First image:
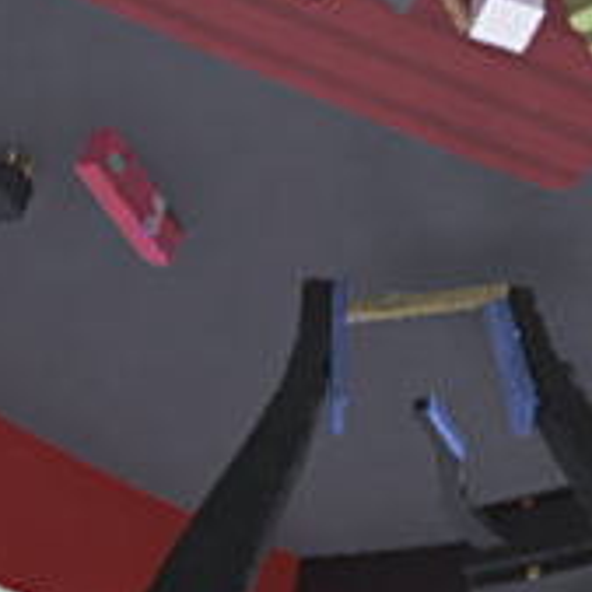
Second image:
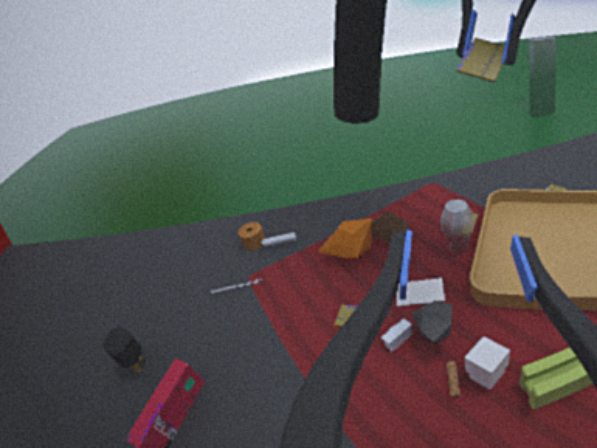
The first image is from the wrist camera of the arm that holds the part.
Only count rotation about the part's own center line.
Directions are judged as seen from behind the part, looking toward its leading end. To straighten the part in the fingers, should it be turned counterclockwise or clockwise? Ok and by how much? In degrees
9 degrees clockwise

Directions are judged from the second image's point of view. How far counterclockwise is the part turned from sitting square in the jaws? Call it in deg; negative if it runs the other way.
-9
